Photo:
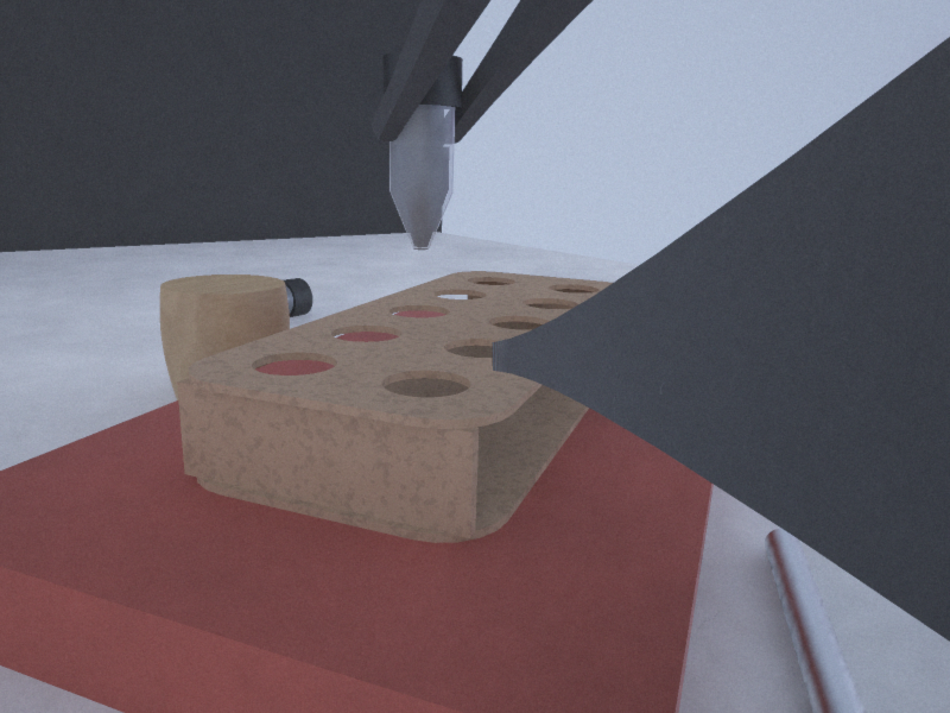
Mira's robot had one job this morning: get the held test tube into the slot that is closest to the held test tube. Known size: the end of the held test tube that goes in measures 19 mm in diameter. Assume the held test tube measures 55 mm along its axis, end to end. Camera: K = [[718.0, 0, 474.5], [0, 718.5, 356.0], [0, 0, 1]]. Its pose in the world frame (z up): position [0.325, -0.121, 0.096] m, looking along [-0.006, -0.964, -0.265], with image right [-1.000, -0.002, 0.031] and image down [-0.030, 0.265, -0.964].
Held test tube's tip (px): x=420, y=249
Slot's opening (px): x=419, y=311
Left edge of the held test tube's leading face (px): x=413, y=248
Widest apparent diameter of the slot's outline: 61 px
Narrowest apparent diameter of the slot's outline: 13 px
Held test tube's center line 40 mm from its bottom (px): x=422, y=111
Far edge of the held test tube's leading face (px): x=420, y=248
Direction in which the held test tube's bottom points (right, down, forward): [-0.03, 0.96, 0.27]
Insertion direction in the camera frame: [-0.03, 0.96, 0.27]
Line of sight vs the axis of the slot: 78.1 deg
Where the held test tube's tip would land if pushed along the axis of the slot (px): x=420, y=314
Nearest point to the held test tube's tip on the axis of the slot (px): x=420, y=246
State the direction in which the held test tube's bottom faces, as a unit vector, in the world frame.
[0.00, 0.00, -1.00]
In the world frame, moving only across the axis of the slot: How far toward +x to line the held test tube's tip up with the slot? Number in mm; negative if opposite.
1
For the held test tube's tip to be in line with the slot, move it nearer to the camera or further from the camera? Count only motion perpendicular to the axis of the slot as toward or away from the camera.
Further
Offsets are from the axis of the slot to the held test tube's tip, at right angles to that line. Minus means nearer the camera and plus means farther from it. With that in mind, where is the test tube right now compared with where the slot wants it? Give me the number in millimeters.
-6 mm
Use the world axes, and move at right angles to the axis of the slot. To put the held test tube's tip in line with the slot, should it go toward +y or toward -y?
-y
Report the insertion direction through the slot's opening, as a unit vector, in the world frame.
[0.00, 0.00, -1.00]
